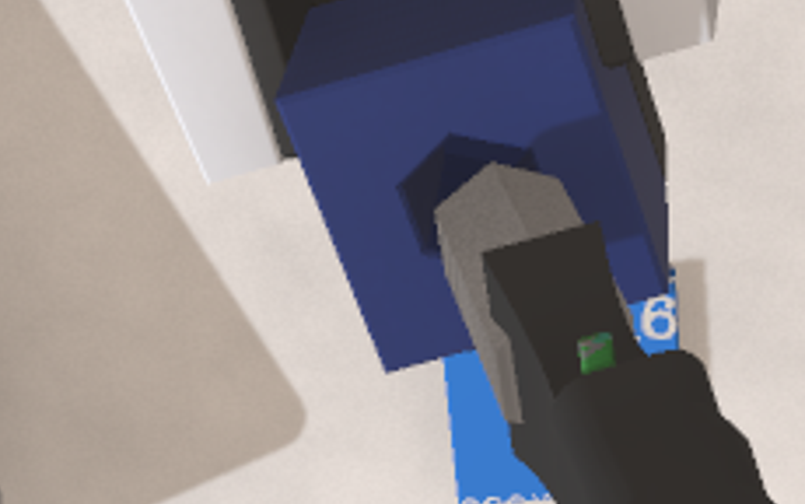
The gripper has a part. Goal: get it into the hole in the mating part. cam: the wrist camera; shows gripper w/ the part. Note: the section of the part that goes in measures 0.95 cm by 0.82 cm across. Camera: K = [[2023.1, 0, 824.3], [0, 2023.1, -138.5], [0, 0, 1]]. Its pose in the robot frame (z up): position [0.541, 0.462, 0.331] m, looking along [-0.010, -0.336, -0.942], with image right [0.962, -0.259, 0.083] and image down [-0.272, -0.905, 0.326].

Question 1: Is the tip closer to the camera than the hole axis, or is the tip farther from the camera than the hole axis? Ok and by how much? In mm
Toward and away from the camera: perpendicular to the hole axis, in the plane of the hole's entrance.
Farther, 0.4 mm

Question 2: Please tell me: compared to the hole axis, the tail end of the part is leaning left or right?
Right

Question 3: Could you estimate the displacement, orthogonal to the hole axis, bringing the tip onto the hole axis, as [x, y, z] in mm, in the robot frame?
[-1.4, 1.1, 0.0]

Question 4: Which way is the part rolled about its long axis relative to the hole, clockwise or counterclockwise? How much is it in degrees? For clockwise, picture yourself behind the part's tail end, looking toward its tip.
Clockwise, 10°

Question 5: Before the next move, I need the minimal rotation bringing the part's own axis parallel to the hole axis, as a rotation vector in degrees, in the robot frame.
[-6, -16, 0]

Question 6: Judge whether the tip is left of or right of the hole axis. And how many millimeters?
Right, 1.7 mm

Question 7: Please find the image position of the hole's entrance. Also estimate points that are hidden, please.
(477, 201)

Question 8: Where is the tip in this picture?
(500, 222)

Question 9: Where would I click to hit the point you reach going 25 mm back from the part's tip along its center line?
(606, 444)

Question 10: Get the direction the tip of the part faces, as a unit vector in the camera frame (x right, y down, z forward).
[-0.37, -0.33, 0.87]

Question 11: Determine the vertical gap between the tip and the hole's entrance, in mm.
1.6 mm

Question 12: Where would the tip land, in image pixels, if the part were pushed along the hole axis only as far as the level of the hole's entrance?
(501, 209)

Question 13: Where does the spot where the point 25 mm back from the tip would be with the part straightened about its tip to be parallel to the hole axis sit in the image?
(470, 451)
